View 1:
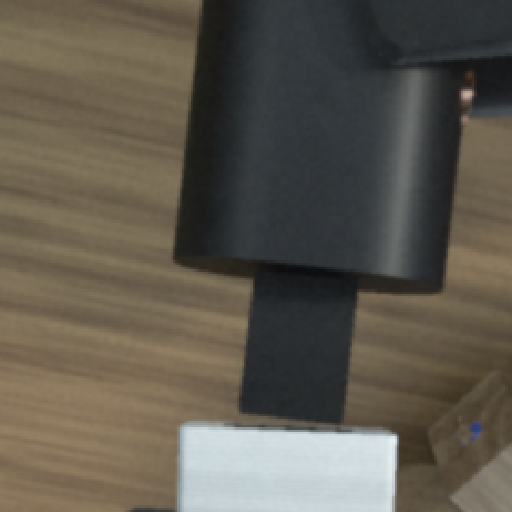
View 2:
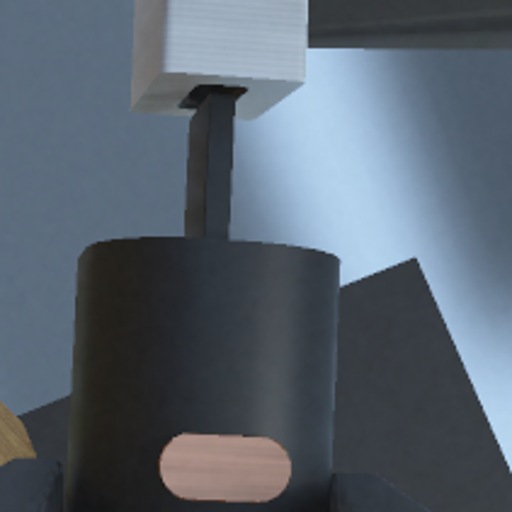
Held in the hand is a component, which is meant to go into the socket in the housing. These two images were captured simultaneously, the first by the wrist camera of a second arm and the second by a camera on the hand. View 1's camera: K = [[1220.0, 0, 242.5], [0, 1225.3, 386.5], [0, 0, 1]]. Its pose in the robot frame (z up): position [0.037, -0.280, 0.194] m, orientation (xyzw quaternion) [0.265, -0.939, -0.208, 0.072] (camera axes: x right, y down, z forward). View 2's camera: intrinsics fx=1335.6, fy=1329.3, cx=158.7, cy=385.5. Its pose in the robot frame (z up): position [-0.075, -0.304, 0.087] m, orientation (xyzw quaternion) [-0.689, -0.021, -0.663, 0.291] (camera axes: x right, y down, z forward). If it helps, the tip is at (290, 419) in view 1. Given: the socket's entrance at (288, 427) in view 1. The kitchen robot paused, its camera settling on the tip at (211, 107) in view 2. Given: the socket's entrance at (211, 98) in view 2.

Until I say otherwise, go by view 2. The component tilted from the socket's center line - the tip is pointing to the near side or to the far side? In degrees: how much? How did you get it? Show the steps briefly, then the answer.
If it were straight, the component would be seen about 80° from end-on
It's seen about 76° from end-on
Its rear end leans 80 - 76 = 4° to the near side, so its tip points to the far side
Answer: 4 degrees to the far side
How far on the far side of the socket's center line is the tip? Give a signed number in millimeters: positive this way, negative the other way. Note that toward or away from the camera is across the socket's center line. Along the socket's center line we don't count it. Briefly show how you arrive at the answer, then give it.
View 2: tip at (211, 107), socket at (211, 98)
View 1: tip at (290, 419), socket at (288, 427)
Let g be the gap along the axis, d the offset away from view 2's camera, and s the offset to the right in view 2
s ≈ 0.0 mm
In view 2 it looks 0.7 mm out along the axis: 0.98 g + 0.18 d = 0.7
In view 1 it looks 0.1 mm across the axis (right is positive): -0.98 d + 0.18 s = 0.1
Solving: g = 0.7 mm, d = -0.1 mm
Answer: -0.1
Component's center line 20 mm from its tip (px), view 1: (318, 177)
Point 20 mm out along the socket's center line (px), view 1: (298, 184)
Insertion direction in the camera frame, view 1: [-0.04, 1.00, 0.02]
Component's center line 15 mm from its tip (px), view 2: (202, 303)
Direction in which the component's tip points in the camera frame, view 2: [0.05, -1.00, 0.04]
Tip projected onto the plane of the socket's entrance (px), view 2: (211, 97)
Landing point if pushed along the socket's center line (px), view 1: (289, 428)
